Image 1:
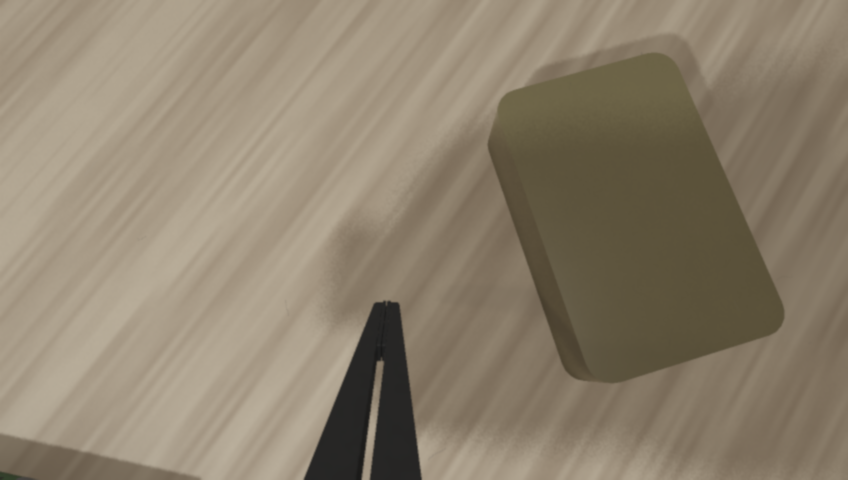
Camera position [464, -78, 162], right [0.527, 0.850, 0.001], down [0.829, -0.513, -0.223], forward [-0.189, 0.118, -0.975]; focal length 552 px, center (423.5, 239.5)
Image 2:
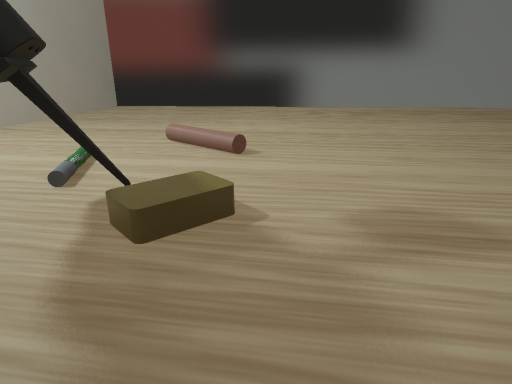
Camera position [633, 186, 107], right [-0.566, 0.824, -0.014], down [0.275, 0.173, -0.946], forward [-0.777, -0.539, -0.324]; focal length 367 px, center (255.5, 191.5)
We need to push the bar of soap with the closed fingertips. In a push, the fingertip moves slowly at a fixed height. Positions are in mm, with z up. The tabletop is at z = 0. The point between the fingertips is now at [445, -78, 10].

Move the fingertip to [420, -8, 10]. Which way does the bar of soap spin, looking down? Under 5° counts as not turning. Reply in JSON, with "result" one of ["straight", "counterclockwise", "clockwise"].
{"result": "clockwise"}

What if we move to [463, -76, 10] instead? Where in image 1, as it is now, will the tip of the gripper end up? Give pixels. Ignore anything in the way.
[428, 357]

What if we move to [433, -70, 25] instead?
[388, 243]

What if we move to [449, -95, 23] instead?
[335, 351]
